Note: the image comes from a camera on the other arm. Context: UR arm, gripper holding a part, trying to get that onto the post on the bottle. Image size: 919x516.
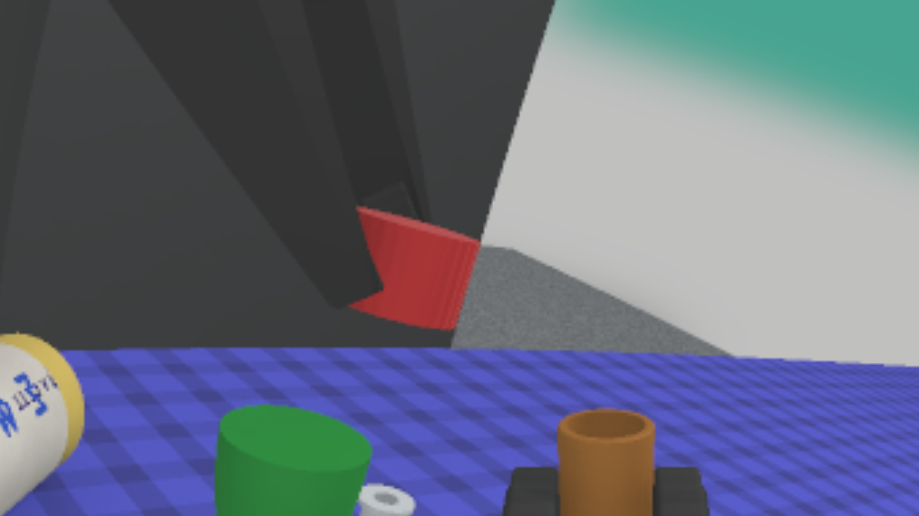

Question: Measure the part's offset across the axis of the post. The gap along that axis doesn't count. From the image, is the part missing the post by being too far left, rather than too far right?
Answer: Yes
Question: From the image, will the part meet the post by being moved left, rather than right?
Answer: No
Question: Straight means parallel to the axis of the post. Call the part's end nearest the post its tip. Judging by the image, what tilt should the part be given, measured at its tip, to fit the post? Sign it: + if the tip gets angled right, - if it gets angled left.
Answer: 19°
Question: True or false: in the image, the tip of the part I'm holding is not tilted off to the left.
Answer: False
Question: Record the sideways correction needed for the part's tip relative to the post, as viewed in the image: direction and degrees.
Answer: Right, 19°
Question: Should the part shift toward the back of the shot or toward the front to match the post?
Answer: Toward the front
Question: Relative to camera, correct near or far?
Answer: Near
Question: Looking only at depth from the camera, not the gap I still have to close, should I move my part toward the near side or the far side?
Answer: Toward the near side.
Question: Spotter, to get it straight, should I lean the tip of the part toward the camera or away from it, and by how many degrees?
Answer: Away from the camera, 6°
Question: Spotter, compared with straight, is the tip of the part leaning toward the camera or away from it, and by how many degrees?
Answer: Toward the camera, 6°
